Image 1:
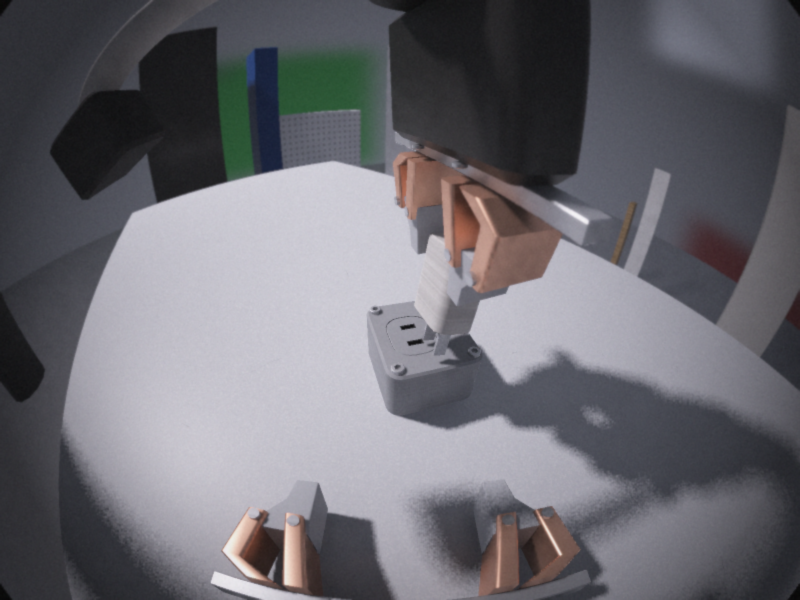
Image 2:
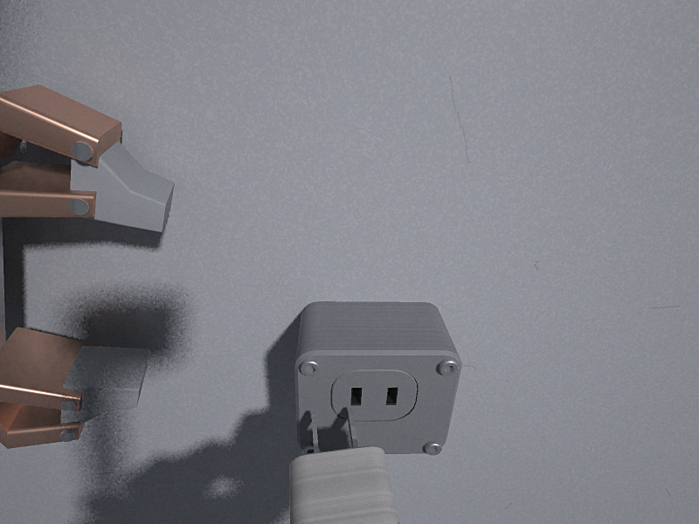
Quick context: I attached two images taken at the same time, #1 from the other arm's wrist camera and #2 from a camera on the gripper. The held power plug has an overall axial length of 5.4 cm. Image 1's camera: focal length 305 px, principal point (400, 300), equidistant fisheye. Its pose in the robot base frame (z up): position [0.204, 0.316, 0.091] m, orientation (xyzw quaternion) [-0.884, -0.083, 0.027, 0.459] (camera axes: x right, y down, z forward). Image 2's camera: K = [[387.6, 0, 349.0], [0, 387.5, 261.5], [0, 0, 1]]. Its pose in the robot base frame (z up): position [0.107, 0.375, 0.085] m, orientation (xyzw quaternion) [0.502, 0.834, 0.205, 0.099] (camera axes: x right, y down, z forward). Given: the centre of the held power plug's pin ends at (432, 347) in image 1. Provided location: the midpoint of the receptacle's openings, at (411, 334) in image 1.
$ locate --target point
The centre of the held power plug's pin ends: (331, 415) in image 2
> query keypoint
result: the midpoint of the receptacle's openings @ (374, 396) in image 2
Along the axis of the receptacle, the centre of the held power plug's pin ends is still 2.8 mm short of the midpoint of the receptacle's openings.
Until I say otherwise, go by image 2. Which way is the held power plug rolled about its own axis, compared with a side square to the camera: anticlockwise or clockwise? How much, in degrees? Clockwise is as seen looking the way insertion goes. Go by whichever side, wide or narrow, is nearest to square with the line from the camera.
3 degrees clockwise
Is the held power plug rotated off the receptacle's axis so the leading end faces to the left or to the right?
left
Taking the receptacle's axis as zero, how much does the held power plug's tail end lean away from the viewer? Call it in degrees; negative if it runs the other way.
11
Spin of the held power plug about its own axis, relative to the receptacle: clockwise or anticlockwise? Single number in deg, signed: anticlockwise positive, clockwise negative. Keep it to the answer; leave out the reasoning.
2
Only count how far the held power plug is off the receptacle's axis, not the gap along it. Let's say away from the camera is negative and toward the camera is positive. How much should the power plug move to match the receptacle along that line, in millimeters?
+5 mm
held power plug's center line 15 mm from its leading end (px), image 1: (440, 321)
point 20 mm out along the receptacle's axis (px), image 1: (413, 303)
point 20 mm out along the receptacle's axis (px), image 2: (380, 445)
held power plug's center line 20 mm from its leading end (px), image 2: (338, 474)
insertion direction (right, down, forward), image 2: [-0.04, -0.44, 0.90]
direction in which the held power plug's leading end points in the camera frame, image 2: [-0.14, -0.60, 0.79]
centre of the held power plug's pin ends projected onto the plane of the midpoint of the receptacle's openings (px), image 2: (331, 409)
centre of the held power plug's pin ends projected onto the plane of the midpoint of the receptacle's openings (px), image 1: (432, 351)
